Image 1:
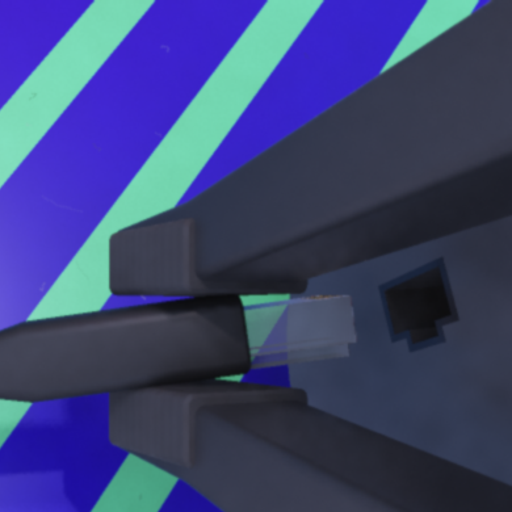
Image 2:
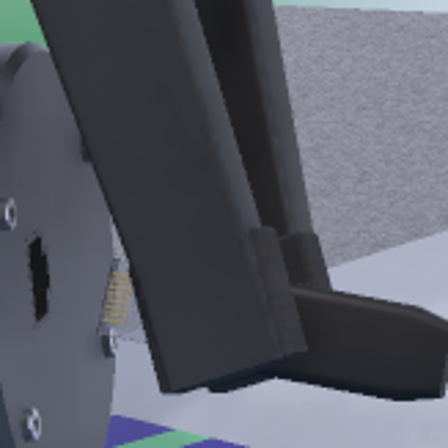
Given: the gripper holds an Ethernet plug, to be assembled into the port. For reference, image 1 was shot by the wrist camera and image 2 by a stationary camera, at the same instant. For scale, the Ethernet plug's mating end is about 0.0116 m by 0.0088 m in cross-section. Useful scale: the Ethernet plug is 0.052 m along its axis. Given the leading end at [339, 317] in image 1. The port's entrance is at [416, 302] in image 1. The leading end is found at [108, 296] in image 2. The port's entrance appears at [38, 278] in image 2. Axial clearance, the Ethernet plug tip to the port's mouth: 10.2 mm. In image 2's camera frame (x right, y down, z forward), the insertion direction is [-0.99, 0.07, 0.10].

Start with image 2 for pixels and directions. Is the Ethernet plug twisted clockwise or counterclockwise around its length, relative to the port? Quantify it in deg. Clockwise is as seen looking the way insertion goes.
15° clockwise
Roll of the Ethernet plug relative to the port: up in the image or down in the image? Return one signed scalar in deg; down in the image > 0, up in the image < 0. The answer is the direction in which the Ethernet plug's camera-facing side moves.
-15
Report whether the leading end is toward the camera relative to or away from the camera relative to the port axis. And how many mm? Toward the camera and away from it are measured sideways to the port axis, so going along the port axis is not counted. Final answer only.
1 mm away
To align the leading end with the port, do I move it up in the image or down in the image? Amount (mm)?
3 mm up
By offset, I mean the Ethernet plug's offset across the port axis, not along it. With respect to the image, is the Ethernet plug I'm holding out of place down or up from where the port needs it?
down
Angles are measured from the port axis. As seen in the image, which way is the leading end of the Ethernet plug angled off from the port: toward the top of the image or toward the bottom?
top
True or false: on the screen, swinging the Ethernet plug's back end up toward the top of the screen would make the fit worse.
False
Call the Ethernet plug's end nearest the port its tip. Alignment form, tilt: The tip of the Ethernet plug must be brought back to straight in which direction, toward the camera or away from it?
The tip must be brought back 4° away from the camera.
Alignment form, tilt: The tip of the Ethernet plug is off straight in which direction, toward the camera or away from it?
The tip is off straight by 4° toward the camera.
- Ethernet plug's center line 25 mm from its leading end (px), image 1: [168, 340]
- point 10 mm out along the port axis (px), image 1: [353, 306]
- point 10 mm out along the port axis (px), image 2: [103, 274]
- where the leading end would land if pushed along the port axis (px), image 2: [41, 300]
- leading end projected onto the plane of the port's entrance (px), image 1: [401, 312]
